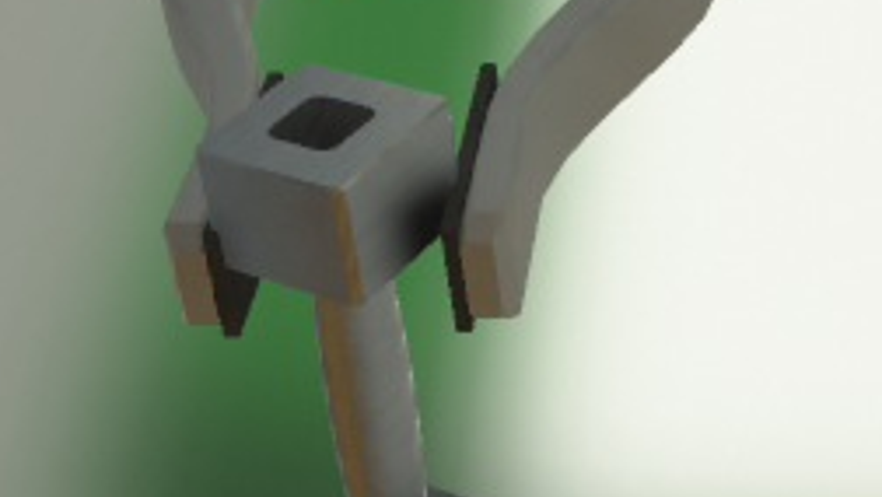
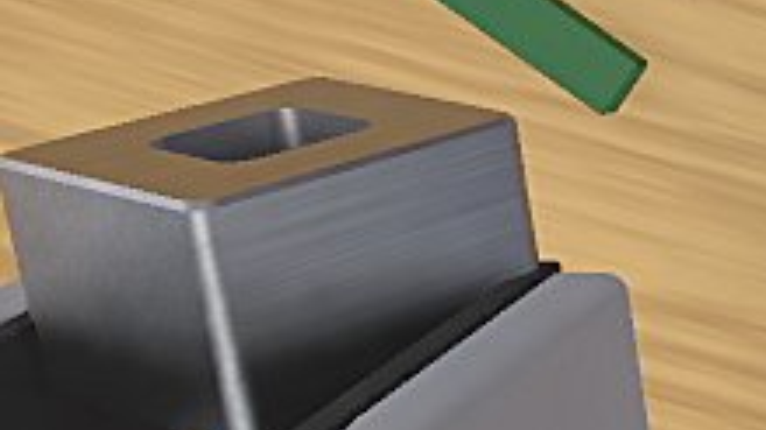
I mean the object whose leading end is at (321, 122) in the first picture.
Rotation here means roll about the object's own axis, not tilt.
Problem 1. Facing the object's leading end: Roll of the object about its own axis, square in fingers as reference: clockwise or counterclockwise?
clockwise
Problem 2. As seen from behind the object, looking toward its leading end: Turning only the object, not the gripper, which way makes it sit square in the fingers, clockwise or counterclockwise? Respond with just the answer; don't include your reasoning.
clockwise
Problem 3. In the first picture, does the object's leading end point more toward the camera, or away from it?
toward
